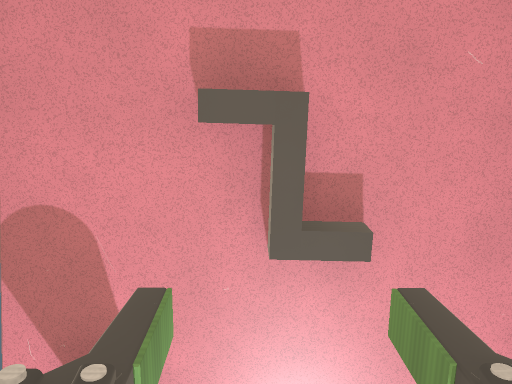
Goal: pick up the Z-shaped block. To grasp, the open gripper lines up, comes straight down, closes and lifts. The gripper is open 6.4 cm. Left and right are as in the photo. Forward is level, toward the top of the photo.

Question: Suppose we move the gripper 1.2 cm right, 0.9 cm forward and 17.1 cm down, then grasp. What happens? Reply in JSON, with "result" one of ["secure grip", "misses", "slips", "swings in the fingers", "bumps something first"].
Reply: {"result": "secure grip"}

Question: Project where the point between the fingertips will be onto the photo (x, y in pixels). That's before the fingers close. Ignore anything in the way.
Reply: (280, 179)

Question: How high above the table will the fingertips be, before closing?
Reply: 1.5 cm
